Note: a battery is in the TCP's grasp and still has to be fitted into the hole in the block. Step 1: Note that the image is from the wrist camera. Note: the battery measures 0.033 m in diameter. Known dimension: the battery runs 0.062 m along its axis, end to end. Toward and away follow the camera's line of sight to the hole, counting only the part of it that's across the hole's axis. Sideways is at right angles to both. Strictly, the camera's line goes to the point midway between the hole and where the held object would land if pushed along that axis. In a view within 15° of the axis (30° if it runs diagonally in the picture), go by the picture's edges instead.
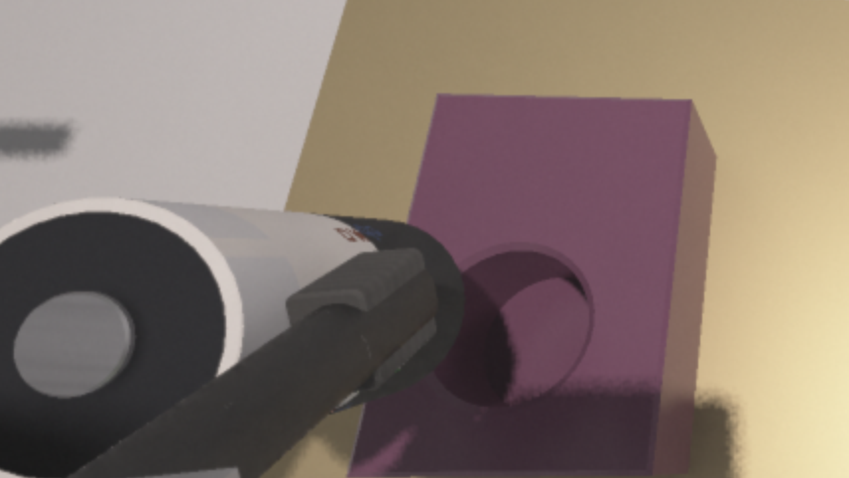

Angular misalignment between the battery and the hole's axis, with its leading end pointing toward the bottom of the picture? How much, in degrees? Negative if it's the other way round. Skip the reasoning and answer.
-12
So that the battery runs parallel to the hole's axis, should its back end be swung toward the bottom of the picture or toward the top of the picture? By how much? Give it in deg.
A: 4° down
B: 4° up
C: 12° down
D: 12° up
D
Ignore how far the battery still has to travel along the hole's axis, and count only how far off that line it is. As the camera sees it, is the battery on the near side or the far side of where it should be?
the far side
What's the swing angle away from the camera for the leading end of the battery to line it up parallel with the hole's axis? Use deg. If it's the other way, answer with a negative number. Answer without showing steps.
-7
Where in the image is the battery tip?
(372, 307)
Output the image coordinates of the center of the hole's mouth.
(506, 325)
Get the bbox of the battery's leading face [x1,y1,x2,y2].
[276, 219, 465, 398]
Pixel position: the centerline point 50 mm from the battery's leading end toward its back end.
(158, 333)
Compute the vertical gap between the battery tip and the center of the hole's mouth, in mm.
35.5 mm
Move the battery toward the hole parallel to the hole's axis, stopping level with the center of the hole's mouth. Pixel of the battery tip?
(457, 335)
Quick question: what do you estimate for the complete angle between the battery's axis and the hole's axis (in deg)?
14°
